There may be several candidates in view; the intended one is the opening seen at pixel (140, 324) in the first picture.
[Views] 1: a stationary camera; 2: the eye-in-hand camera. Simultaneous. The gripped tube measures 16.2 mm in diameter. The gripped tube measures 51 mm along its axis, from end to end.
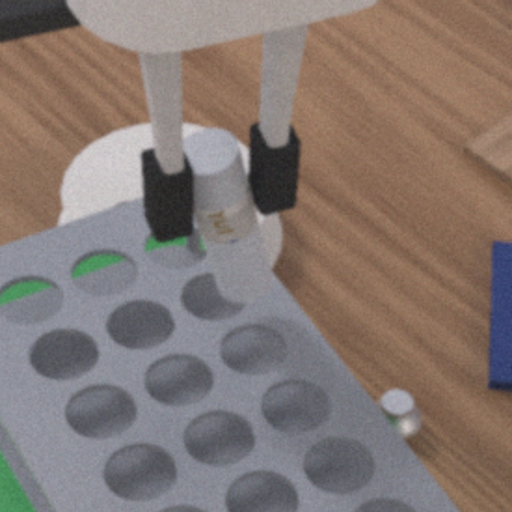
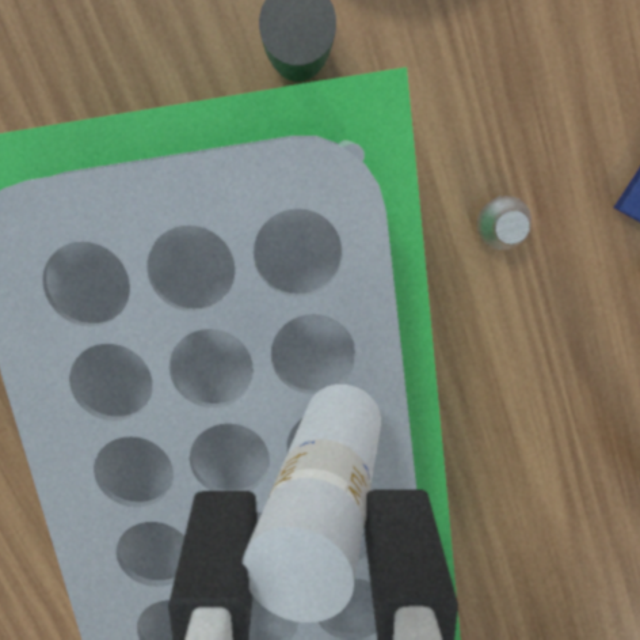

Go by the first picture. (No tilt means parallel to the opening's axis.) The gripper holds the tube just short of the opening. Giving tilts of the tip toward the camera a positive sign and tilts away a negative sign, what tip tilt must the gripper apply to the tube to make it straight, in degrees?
+4°
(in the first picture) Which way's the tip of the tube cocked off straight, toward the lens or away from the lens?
Away
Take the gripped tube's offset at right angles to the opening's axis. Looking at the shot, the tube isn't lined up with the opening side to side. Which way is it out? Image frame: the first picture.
Right
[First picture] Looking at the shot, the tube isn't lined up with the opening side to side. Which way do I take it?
Left
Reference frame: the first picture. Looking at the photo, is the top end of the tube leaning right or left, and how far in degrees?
Left, 11°
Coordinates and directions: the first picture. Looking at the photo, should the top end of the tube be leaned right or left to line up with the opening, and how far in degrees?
Right, 11°
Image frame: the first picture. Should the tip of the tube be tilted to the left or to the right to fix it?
The tip should be tilted to the left.
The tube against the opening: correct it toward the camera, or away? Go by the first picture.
toward the camera
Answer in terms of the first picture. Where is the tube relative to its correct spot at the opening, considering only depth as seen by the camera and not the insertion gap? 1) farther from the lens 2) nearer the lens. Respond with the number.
1
